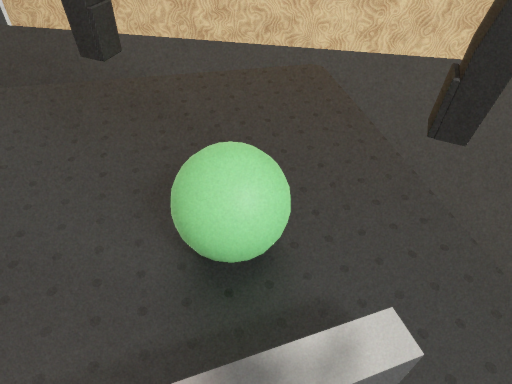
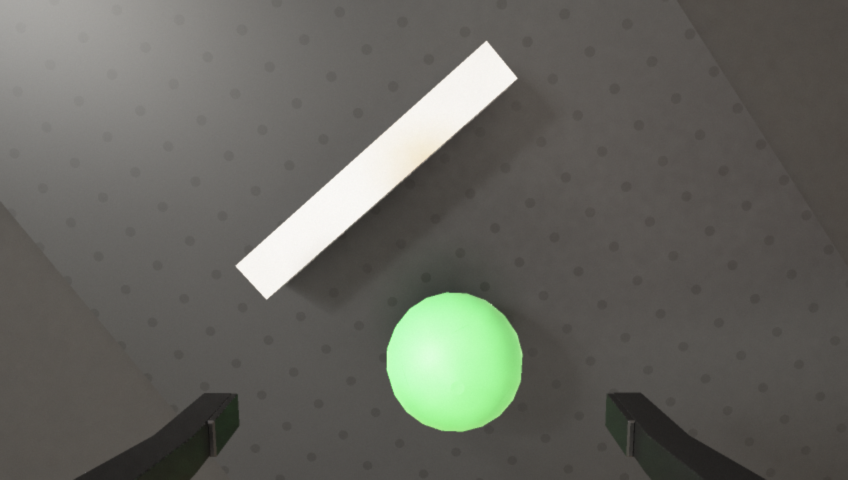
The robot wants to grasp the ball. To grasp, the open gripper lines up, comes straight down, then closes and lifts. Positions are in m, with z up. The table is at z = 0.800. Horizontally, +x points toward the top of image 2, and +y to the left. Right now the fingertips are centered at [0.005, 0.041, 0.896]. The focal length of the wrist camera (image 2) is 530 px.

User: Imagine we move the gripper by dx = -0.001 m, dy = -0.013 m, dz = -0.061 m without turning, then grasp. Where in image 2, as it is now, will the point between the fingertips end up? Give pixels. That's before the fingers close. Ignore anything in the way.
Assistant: [455, 346]

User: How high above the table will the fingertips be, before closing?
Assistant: 0.035 m

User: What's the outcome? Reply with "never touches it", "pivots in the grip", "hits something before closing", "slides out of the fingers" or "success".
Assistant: success
